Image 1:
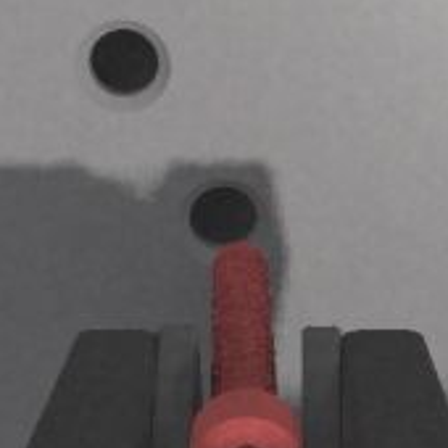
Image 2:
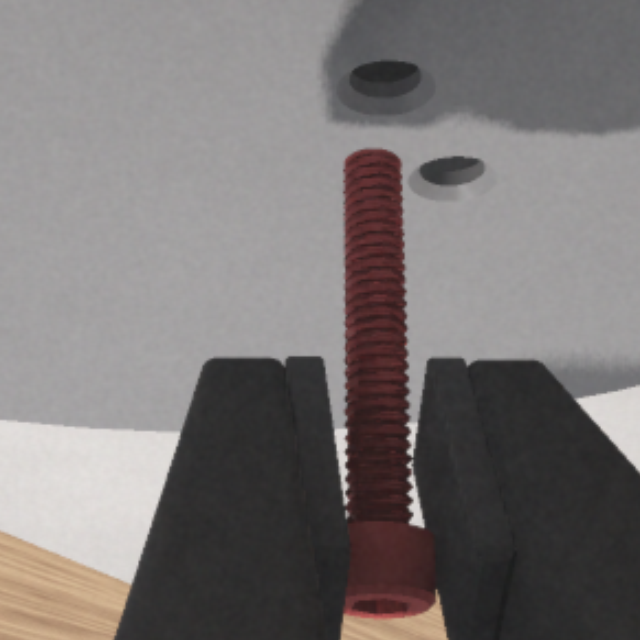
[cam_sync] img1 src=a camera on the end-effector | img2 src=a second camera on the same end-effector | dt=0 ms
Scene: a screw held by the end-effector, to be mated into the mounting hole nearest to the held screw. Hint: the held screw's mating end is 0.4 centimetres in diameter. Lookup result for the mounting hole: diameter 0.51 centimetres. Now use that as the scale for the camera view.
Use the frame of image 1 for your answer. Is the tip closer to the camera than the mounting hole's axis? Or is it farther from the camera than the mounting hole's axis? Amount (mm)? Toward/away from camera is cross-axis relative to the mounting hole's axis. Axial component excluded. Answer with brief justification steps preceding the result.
Image 1: tip at (240, 267), mounting hole at (223, 223)
Image 2: tip at (372, 162), mounting hole at (386, 89)
Let g be the gap along the axis, d the offset away from image 1's camera, and s the offset to the right in image 1
s ≈ 1.4 mm
In image 1 it looks 3.0 mm out along the axis: 0.35 g + 0.93 d - 0.01 s = 3.0
In image 2 it looks 4.8 mm out along the axis: 0.83 g - 0.54 d - 0.13 s = 4.8
Solving: g = 6.5 mm, d = 0.8 mm
So: 0.8 mm farther
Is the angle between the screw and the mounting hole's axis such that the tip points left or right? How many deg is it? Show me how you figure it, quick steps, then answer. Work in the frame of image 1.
Tip at (240, 267)
20 mm back along its center line: (244, 398)
If it were straight, that would be at (235, 397)
The difference has a component of 8.8 px right
At about 17.09 px/mm, that's 8.8 / 17.09 = 0.5 mm
Its back end leans asin(0.5 / 20) = 1° that way, so its tip points left
So: 1° left
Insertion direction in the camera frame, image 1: [-0.01, -0.27, 0.96]
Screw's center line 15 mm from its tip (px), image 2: (376, 373)
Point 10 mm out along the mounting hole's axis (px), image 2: (393, 215)
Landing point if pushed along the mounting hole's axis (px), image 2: (368, 81)
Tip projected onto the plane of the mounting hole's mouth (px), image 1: (241, 233)
